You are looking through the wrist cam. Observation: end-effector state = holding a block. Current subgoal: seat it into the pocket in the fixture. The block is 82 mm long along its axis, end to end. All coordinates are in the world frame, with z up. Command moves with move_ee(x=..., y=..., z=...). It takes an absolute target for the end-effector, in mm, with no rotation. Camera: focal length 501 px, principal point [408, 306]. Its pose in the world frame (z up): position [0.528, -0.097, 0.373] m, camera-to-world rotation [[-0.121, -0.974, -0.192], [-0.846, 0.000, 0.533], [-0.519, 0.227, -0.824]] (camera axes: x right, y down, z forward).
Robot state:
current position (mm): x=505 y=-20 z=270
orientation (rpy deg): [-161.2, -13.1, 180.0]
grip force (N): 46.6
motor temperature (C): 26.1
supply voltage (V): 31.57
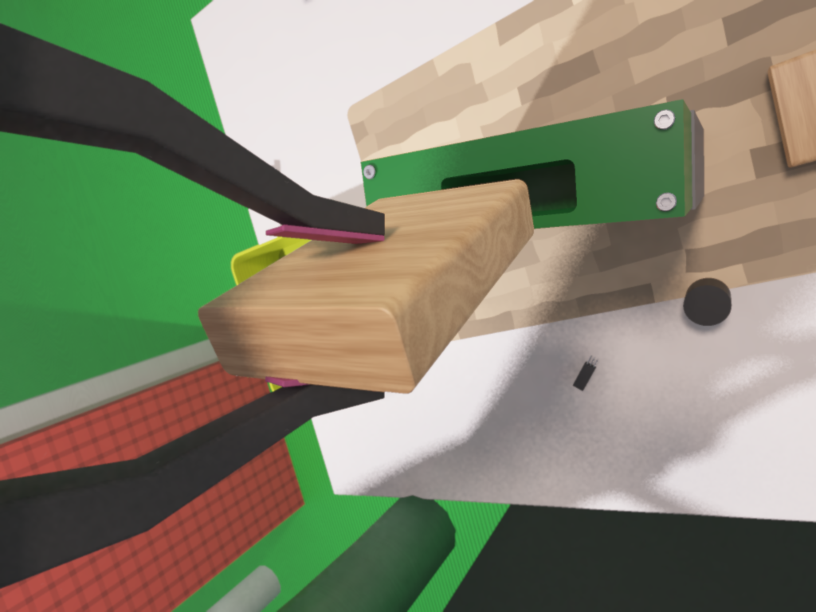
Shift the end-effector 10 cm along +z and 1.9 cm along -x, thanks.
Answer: move_ee(x=486, y=-20, z=370)
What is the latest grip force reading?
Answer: 46.6 N
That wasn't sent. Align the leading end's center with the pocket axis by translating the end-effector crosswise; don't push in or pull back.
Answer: move_ee(x=511, y=-23, z=270)
